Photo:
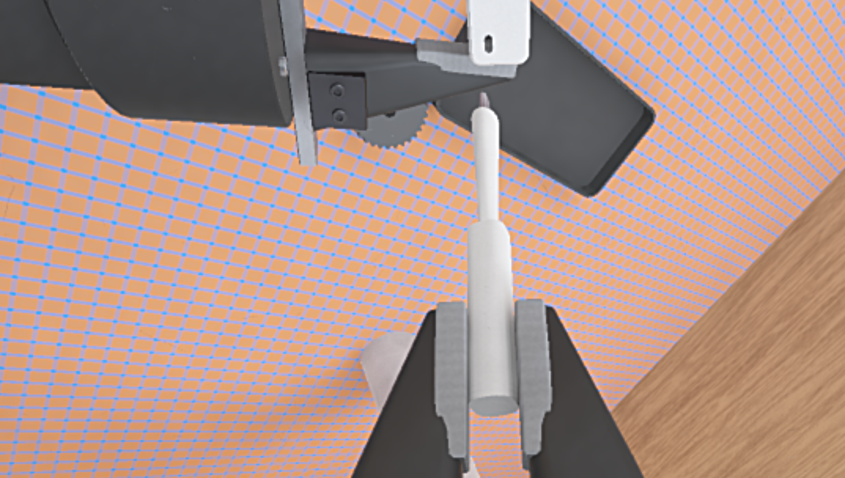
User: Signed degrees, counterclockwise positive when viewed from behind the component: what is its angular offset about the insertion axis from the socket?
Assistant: +18

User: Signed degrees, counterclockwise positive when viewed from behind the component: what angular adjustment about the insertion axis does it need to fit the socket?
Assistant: -18

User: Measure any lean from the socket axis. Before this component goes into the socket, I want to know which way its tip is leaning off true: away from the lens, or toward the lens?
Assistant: Toward the lens

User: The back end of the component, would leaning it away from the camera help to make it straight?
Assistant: No

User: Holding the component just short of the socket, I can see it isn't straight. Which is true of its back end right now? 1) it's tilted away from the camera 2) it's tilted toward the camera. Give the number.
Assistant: 1

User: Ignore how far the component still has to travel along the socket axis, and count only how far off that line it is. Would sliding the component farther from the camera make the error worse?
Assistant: Yes

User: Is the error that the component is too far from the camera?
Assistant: Yes

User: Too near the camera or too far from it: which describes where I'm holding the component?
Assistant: Too far from it.

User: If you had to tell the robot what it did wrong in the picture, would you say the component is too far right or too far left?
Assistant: I'd say it's too far left.

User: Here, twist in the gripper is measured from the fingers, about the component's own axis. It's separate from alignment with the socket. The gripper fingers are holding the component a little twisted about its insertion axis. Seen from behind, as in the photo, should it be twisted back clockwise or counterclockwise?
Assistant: Clockwise

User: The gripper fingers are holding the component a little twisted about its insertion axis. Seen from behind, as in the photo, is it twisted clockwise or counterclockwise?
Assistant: Counterclockwise

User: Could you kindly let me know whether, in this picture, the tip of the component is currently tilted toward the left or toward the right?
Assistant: The tip is tilted toward the right.
